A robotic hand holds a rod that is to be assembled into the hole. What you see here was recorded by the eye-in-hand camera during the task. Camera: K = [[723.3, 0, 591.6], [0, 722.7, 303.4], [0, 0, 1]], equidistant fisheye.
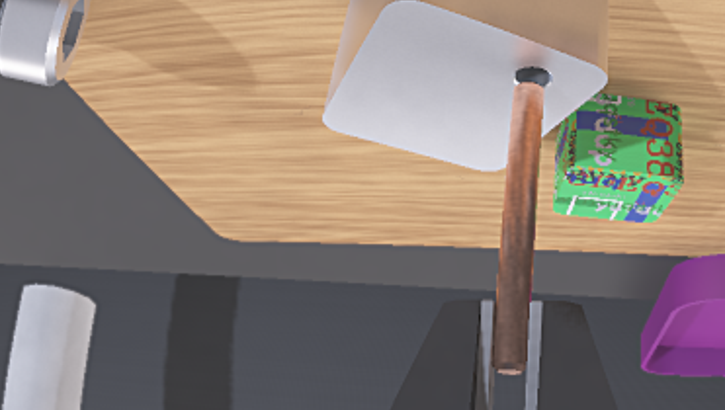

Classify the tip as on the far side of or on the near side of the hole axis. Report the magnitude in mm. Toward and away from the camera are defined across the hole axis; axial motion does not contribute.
Near side, 0.1 mm
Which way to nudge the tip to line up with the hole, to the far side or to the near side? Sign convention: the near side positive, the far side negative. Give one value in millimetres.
-0.1
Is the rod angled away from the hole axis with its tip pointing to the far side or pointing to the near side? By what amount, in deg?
0 deg
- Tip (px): [529, 87]
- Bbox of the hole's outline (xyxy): [514, 67, 551, 88]
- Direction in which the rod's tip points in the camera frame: [0.03, -0.96, 0.29]
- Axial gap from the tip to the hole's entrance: 2.1 mm
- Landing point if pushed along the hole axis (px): [530, 78]
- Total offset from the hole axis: 0.6 mm
